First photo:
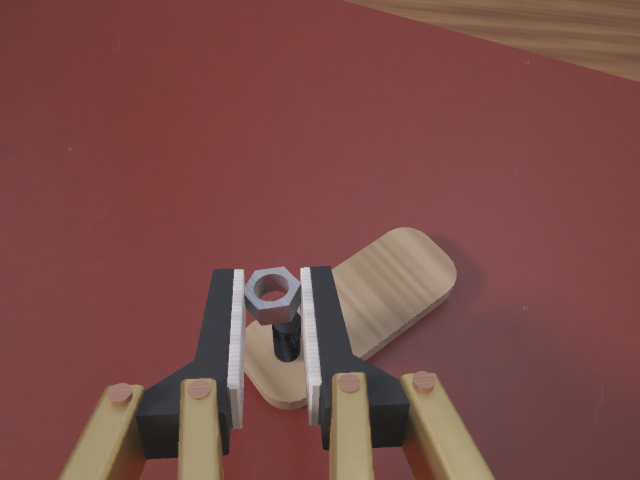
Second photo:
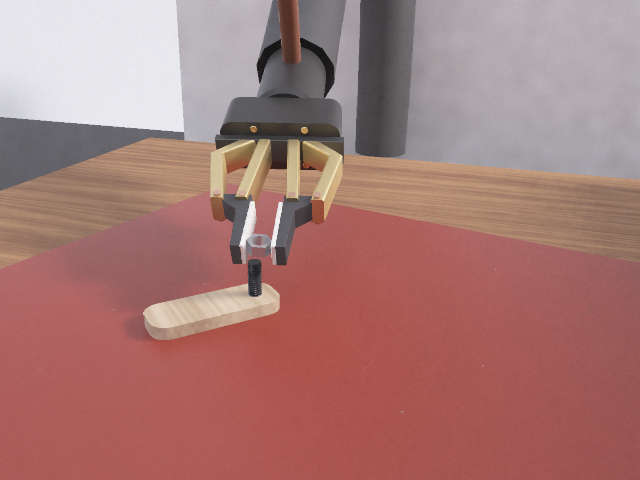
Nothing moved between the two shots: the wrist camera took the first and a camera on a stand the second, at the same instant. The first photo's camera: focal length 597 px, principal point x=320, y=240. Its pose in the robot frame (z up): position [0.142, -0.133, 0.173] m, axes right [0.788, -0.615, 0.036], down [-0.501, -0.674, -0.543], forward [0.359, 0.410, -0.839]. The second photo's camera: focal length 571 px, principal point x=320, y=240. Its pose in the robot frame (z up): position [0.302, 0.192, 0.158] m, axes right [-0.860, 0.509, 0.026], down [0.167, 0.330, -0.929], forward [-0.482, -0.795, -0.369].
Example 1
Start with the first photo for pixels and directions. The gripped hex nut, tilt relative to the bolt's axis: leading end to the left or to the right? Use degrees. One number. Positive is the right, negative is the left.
4
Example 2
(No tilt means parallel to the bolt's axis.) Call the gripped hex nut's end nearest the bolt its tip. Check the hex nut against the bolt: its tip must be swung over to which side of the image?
Left
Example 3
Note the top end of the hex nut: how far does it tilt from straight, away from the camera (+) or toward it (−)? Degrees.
12°
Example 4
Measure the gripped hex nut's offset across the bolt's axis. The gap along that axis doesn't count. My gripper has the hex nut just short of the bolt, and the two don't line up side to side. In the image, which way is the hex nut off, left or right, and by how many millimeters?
Left, 3 mm
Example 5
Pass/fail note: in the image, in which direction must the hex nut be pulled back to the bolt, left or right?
Right
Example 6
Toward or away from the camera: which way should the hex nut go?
Toward the camera
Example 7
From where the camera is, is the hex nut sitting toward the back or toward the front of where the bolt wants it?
back
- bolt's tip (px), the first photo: x=286, y=320
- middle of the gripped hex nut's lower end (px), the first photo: x=274, y=304
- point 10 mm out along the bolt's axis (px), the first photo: x=286, y=303
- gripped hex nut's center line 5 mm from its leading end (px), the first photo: x=272, y=292
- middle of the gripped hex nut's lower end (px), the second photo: x=259, y=250
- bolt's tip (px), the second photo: x=254, y=261
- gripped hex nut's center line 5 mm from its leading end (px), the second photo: x=259, y=243
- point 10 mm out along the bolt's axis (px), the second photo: x=254, y=244
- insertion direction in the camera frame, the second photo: [-0.03, 0.93, 0.37]
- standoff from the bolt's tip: 7 mm
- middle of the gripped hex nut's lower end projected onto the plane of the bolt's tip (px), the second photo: x=259, y=262
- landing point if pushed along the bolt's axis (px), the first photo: x=275, y=316
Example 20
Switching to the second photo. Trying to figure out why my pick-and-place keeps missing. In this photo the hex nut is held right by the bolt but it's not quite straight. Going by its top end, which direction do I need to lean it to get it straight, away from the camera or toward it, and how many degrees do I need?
Away from the camera, 13°
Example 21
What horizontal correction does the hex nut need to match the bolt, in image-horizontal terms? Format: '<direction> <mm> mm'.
left 3 mm
